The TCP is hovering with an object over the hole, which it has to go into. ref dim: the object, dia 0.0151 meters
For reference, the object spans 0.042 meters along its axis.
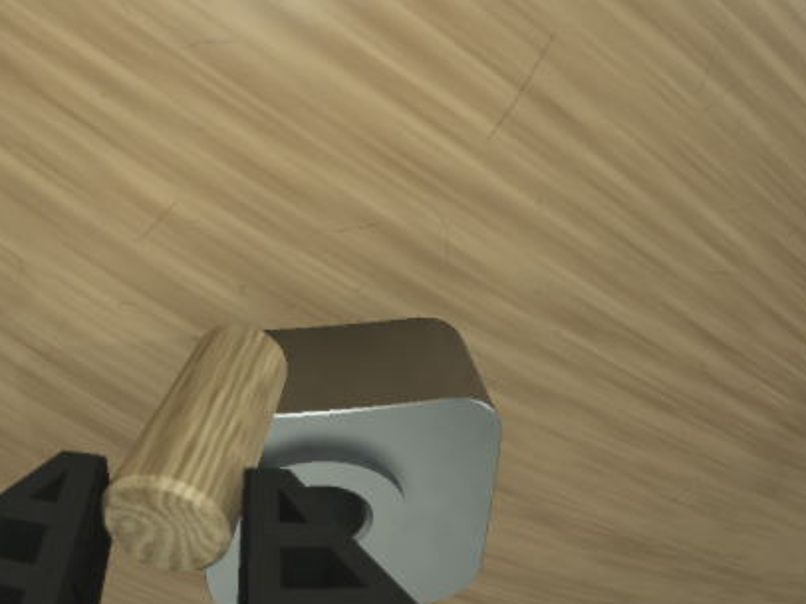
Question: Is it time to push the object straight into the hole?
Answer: No. Tilt the object's back end 10° right and 7° farther from the camera, pivoting on its tip. Move the object 11.9 mm right and 42.3 mm farther from the camera. Then push it straight in.
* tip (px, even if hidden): (241, 362)
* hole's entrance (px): (316, 523)
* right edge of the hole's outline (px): (367, 519)
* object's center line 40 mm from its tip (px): (166, 520)
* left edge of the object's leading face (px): (201, 359)
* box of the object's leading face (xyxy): [201, 326, 281, 396]
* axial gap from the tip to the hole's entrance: 2.4 mm
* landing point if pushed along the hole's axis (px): (241, 354)
